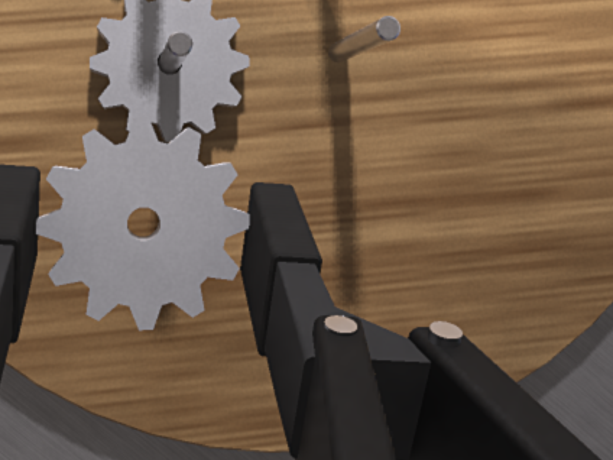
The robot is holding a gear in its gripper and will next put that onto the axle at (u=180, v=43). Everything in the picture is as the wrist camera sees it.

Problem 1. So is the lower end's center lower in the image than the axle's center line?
Yes
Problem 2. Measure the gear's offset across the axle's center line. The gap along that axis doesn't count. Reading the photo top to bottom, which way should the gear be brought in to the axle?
Toward the top
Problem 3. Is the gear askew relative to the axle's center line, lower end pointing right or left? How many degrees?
0°
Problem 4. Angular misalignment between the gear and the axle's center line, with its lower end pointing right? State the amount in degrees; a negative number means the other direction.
0
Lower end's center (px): [142, 220]
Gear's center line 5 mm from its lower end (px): [143, 222]
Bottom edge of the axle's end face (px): [180, 54]
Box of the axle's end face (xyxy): [169, 32, 190, 54]
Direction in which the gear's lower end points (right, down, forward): [-0.09, -0.02, 1.00]
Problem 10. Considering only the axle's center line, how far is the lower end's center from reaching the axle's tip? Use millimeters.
Hard to tell from nearly end-on: roughly 0 to 21 mm. A side view would settle it.
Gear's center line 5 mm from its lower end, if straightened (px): [143, 222]
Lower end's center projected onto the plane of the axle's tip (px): [141, 216]
